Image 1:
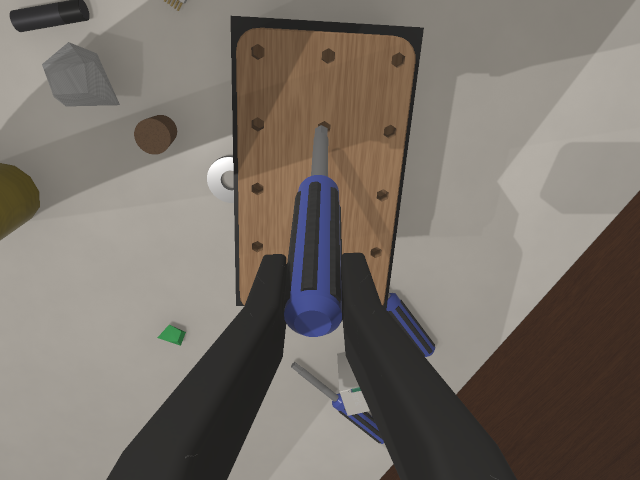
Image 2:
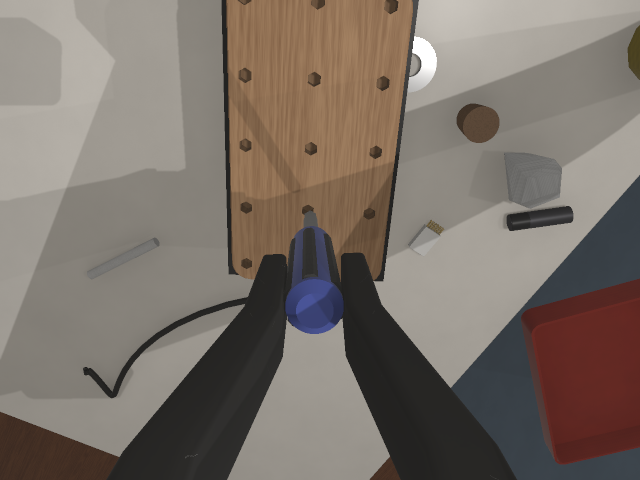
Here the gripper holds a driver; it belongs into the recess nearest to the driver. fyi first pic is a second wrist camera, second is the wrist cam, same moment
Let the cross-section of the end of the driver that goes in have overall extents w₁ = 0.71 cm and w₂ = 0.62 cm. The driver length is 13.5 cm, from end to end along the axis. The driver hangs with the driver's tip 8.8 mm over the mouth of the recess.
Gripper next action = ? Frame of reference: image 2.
Tilt the driver's rear end 11 deg away from the viewer, pivoting on its leading end. Twist it 4 deg clockwise, as seen from its rear end. Move the driver 1.5 mm to the left. Then guide it straight in.
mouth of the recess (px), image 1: (324, 128)
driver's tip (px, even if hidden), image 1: (321, 131)
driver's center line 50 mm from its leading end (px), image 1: (319, 178)
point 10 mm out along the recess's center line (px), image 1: (324, 132)
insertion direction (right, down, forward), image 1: [0.00, -0.41, 0.91]
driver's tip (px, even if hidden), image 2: (310, 216)
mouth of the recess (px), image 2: (307, 210)
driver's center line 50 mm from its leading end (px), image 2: (311, 238)
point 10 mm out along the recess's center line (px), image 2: (307, 217)
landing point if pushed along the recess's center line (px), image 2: (310, 210)
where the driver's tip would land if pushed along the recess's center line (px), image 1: (321, 127)
